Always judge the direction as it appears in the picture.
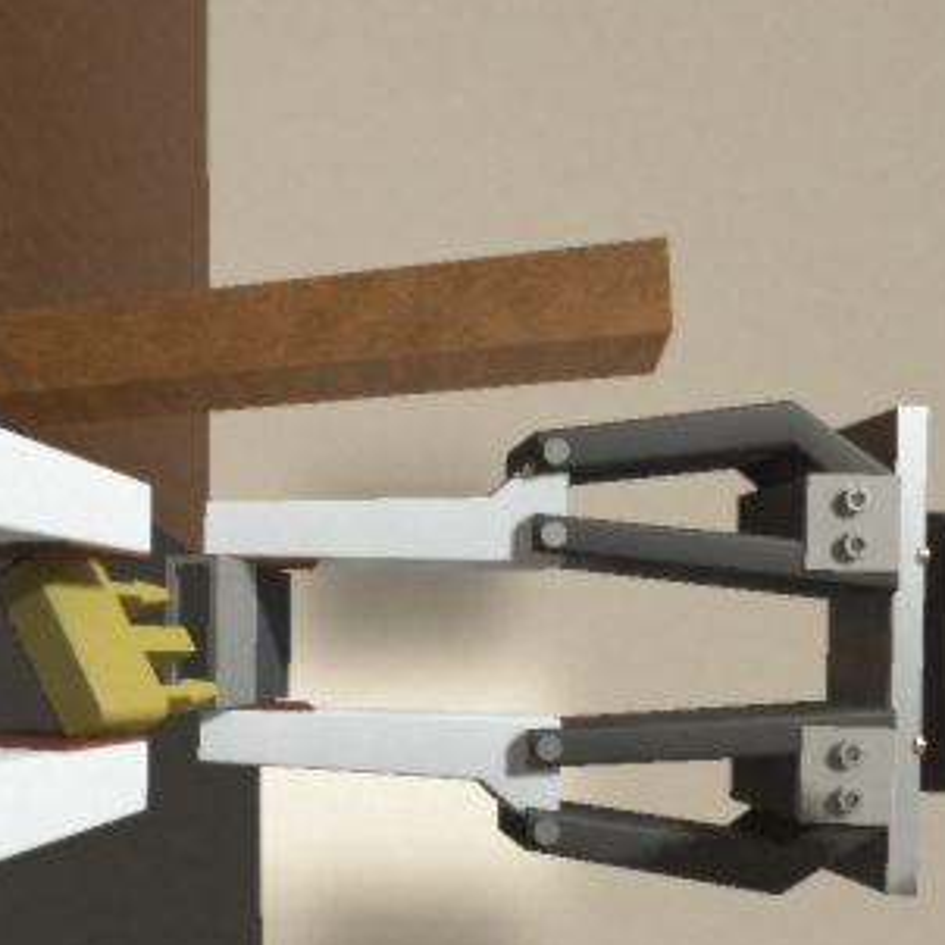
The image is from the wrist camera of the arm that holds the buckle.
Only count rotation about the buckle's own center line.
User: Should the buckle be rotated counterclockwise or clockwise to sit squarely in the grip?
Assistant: Clockwise
